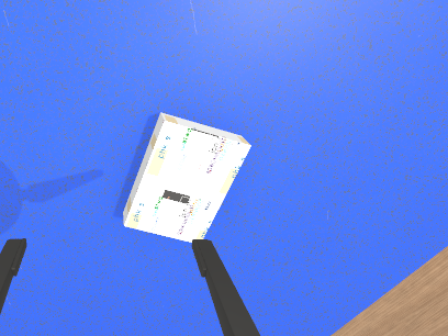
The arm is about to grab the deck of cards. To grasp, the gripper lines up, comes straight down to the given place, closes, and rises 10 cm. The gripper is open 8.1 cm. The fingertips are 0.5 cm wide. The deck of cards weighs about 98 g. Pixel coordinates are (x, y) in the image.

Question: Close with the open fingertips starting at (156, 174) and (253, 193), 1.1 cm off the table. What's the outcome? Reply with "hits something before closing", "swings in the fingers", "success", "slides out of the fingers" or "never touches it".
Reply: hits something before closing
